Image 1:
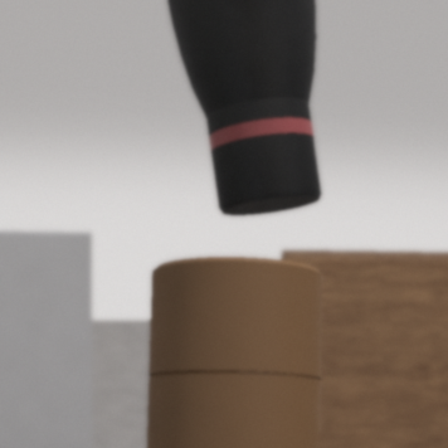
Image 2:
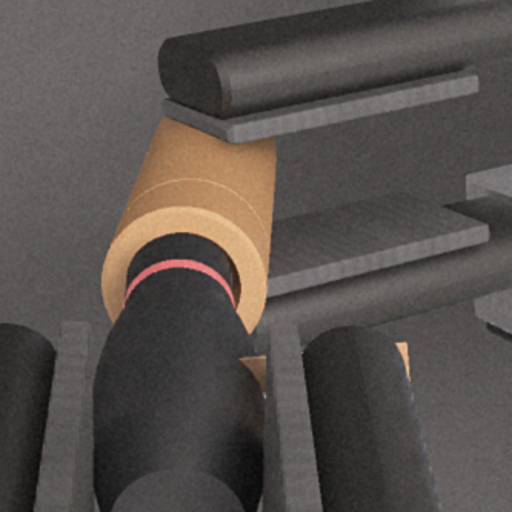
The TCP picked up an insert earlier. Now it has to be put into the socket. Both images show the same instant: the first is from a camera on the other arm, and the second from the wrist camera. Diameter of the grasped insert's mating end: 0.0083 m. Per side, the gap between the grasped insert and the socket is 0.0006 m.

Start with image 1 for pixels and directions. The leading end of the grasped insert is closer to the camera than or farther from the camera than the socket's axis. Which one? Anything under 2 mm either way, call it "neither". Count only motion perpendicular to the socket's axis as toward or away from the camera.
neither
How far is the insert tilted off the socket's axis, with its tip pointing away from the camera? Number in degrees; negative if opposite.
4
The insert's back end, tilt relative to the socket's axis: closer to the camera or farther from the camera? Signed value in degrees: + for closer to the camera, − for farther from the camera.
4
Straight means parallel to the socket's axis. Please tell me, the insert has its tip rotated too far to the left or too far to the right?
Too far to the right.
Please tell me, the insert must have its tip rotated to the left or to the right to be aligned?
To the left.
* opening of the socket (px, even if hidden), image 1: [237, 270]
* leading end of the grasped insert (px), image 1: [270, 206]
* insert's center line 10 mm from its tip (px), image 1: [253, 82]
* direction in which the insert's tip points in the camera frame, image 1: [0.14, 0.99, -0.03]
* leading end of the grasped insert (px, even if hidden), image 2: [179, 278]
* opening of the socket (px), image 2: [183, 287]
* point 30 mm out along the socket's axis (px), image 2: [146, 446]
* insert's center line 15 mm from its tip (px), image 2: [178, 380]
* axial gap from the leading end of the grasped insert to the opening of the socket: 5.1 mm
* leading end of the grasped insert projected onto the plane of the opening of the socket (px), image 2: [184, 257]
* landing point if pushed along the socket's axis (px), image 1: [269, 270]
